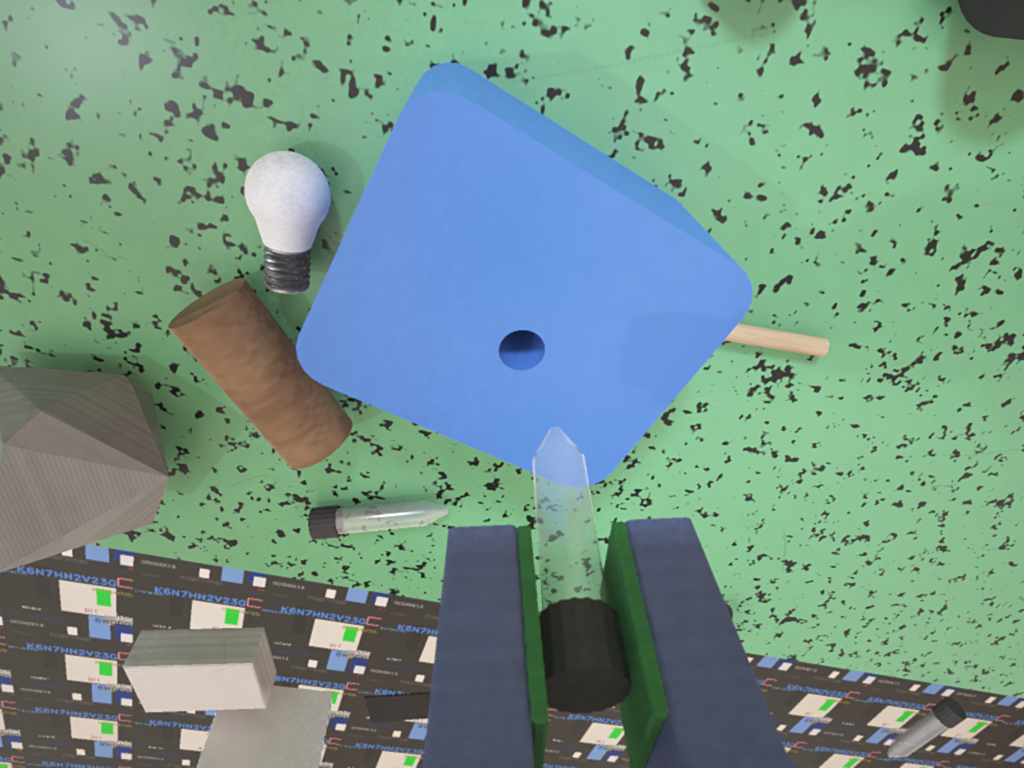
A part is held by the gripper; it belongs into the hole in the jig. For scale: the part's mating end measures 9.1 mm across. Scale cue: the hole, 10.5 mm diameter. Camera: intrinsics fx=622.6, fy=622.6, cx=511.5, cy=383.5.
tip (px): (555, 431)
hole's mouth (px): (521, 350)
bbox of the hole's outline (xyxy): [498, 329, 545, 370]
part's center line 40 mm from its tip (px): (578, 630)
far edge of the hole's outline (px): (525, 370)
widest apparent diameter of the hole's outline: 47 px
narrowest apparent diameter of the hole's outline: 40 px
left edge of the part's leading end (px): (548, 432)
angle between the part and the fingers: 4.9°
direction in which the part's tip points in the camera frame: [-0.02, -0.59, 0.80]
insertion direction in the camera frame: [-0.05, -0.54, 0.84]
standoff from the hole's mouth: 30.1 mm
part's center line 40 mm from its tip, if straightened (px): (589, 618)
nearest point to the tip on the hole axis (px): (533, 432)

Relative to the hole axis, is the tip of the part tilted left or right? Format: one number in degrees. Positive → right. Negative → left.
2.5

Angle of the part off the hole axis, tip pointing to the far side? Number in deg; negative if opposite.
-3.4

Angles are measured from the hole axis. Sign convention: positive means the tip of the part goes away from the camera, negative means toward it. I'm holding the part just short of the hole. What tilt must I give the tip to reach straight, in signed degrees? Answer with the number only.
3.4

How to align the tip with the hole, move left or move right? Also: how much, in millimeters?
left, 4.0 mm
